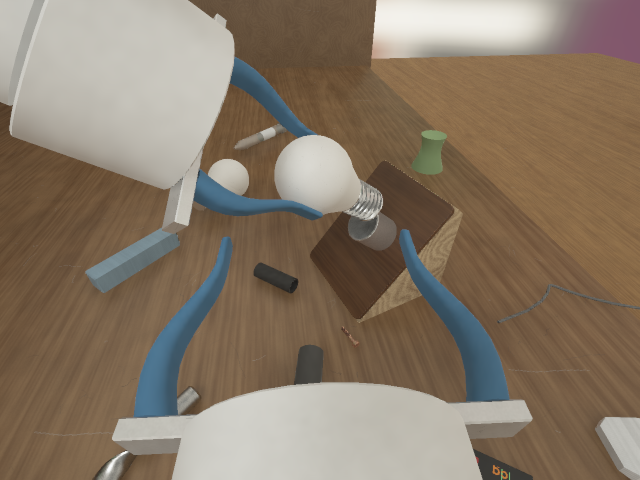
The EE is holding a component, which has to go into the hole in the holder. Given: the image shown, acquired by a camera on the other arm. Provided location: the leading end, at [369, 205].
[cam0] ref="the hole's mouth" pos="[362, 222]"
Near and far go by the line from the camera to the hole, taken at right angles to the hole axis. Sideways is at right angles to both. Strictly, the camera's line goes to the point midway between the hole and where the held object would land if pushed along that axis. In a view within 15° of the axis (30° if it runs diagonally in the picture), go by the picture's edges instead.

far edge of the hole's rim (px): [352, 216]
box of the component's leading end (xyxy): [357, 190, 382, 220]
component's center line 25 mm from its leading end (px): [347, 193]
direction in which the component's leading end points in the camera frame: [0.72, 0.26, 0.65]
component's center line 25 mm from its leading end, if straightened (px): [349, 191]
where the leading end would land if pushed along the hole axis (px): [380, 212]
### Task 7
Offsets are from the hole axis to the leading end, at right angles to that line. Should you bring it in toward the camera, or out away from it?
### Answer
Out away from it
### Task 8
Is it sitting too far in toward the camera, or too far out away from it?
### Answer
Too far in toward the camera
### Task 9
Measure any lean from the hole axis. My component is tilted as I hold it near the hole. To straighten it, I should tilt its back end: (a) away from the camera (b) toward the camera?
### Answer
b
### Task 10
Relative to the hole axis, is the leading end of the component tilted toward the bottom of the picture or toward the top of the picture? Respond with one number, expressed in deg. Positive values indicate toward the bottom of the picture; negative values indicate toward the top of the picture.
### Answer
-4
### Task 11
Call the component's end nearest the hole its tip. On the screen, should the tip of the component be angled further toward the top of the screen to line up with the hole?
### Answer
No
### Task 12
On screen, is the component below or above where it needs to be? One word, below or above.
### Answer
above
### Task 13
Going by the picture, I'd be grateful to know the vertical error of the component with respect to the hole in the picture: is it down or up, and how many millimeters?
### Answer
Up, 14.1 mm
